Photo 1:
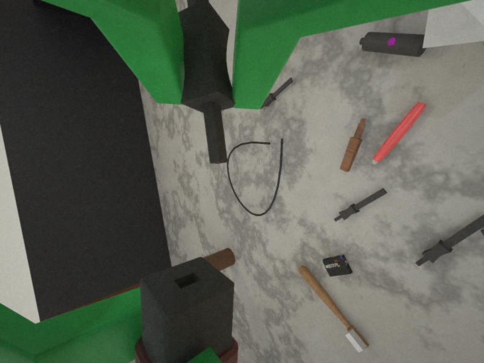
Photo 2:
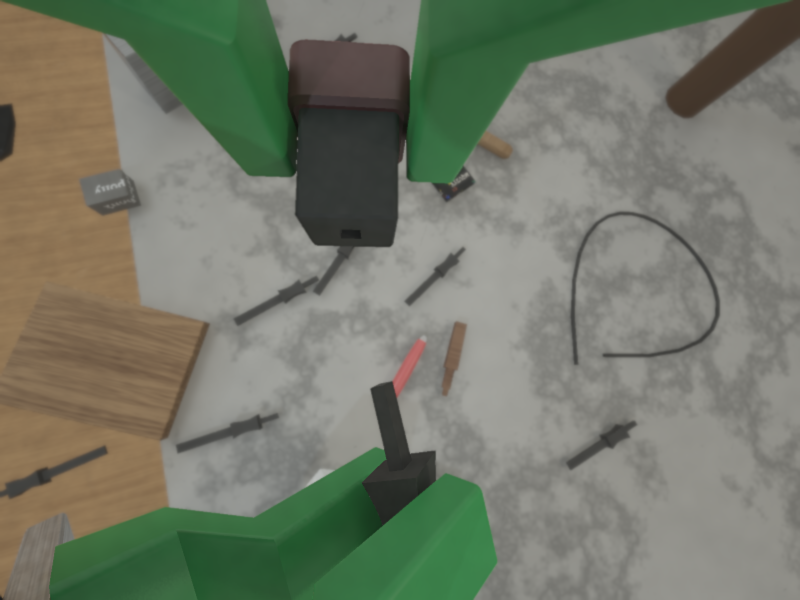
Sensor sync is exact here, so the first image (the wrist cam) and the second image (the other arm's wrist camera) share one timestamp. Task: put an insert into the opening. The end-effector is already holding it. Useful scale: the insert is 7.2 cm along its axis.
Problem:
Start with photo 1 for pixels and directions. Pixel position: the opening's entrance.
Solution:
(187, 280)
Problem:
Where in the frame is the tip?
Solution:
(219, 163)
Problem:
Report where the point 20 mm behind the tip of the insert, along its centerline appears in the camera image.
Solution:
(208, 77)
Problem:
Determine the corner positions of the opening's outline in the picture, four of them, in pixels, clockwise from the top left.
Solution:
(173, 280), (193, 272), (201, 279), (180, 288)
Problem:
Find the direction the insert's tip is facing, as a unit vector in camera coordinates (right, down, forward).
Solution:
[0.13, 0.99, 0.01]
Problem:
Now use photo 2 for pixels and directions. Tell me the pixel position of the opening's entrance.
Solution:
(350, 234)
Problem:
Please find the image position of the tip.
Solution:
(381, 384)
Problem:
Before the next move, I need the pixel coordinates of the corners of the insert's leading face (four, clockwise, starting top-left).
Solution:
(369, 388), (379, 383), (392, 380), (383, 385)
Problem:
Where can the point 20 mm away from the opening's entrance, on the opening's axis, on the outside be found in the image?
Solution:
(347, 371)
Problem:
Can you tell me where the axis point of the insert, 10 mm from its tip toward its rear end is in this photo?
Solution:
(395, 443)
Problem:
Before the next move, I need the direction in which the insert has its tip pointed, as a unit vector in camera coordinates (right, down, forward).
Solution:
[-0.24, -0.96, 0.11]
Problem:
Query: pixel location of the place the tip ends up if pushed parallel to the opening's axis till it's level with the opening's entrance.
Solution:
(383, 252)
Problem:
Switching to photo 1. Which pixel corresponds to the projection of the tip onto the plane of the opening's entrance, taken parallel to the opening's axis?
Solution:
(216, 253)
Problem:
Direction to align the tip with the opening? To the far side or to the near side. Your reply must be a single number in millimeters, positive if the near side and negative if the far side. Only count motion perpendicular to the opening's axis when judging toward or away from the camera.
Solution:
10
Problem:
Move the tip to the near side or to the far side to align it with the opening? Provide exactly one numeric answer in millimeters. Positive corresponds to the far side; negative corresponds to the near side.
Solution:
-10
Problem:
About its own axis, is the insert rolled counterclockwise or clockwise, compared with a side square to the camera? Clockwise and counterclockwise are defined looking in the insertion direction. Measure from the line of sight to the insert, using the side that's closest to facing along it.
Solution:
Clockwise
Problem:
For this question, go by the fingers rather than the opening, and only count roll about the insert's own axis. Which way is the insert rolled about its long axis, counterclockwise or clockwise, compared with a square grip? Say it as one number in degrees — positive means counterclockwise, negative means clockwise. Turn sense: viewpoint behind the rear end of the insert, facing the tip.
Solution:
-28
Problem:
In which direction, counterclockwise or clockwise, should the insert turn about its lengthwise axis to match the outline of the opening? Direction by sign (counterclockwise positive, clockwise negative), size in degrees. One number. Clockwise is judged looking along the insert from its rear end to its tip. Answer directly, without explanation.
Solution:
-26
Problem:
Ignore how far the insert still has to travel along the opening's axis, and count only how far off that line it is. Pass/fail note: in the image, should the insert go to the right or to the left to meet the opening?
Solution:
To the left
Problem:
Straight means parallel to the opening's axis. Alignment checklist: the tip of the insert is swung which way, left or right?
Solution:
right
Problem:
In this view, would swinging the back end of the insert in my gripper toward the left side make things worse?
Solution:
Yes
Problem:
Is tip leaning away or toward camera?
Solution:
toward
